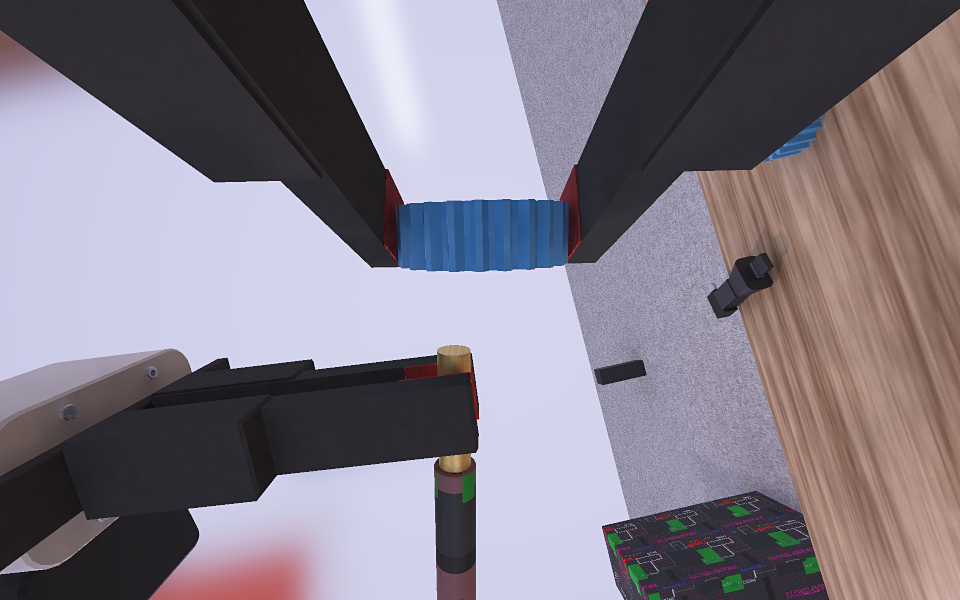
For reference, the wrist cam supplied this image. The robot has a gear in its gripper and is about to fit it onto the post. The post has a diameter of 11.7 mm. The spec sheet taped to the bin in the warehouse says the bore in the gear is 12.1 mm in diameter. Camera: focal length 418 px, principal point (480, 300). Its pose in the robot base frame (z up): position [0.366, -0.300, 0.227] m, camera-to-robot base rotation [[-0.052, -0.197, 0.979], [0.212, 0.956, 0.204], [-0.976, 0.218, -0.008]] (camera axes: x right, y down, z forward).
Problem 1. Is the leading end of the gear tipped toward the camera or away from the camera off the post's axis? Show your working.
If it were straight, the gear would be seen about 84° from end-on
It's seen about 85° from end-on
Its back end leans 85 - 84 = 1° away from the camera, so its leading end points toward the camera
Final answer: Toward

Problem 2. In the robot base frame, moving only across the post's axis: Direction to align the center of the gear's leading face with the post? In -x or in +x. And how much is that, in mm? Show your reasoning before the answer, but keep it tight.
Move right ≈ -10.1 mm, along [-0.02, 0.21, -0.98]
Move away from the camera ≈ 0.7 mm, along [1.00, 0.01, -0.02]
x: -10.1 × -0.02 + 0.7 × 1.0 = 0.9 mm
Final answer: +x, 0.9 mm

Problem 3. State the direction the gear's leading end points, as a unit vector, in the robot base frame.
[-0.03, 0.98, 0.19]

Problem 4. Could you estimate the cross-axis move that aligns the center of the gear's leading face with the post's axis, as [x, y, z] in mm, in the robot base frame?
[0.9, -2.2, 9.8]

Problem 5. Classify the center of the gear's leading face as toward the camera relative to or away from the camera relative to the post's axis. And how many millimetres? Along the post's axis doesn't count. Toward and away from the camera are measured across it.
Toward, 0.7 mm

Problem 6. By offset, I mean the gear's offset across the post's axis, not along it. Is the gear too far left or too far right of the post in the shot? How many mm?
Right, 10.1 mm

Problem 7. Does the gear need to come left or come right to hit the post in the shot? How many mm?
Left, 10.1 mm

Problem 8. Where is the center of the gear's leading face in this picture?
(483, 263)

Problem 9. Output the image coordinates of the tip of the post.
(453, 350)

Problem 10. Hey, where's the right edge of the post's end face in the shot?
(470, 350)

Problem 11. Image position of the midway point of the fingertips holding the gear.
(482, 233)

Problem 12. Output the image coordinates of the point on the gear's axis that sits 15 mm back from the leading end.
(482, 217)

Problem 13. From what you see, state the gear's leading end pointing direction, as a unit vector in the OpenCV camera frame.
[0.02, 0.99, 0.17]

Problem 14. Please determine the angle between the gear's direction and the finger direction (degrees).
70°

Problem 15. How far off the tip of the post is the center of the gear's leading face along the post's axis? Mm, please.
30.3 mm

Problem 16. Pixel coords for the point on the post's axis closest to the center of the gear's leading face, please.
(452, 263)

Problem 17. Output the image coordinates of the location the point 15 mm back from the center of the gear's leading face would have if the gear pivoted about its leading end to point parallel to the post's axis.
(483, 217)

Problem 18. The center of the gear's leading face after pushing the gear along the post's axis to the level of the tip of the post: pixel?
(482, 350)
